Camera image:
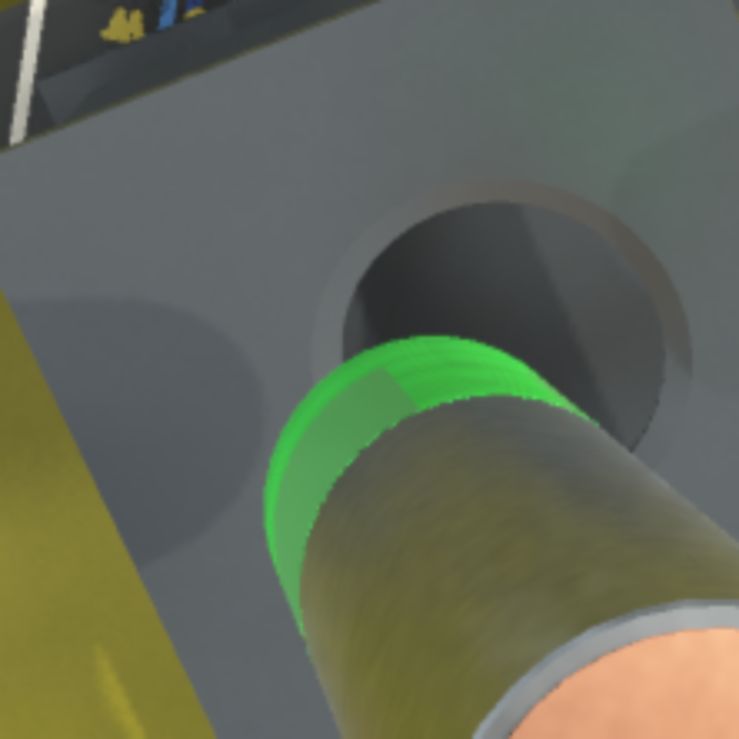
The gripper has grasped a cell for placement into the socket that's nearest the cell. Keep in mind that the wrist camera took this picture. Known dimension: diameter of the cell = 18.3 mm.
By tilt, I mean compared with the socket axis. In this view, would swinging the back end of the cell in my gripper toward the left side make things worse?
No
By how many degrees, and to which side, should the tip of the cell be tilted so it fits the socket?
11° to the right
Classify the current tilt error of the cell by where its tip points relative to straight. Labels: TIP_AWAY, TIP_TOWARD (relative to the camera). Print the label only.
TIP_AWAY
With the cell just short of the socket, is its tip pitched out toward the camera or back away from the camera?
Back away from the camera
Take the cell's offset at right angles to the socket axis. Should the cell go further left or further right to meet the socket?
right
